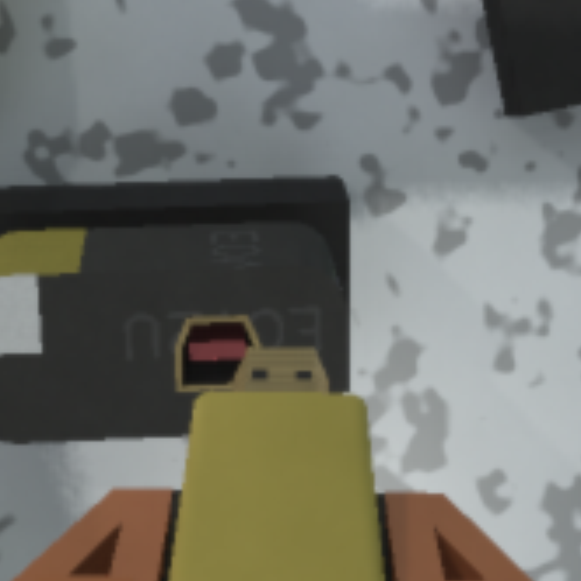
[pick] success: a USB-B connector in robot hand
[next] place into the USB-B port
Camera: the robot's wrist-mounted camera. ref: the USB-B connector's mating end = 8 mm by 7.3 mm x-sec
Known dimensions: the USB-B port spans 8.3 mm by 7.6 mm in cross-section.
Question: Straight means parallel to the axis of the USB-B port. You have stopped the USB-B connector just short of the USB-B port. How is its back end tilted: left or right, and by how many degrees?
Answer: Left, 4°
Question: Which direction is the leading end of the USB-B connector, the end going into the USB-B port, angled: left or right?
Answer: right
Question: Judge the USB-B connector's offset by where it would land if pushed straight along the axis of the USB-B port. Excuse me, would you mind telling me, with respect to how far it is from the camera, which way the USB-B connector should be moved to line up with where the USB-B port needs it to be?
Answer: Farther from the camera
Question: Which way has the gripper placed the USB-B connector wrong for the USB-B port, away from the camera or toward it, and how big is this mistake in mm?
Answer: Toward the camera, 15.1 mm.
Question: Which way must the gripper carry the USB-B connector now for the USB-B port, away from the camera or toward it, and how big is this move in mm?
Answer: Away from the camera, 15.1 mm.
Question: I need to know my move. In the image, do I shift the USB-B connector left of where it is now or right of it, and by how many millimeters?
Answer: Left of it, 5.8 mm
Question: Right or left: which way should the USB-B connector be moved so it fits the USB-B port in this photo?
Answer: left
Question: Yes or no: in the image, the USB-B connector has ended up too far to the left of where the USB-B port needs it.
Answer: No
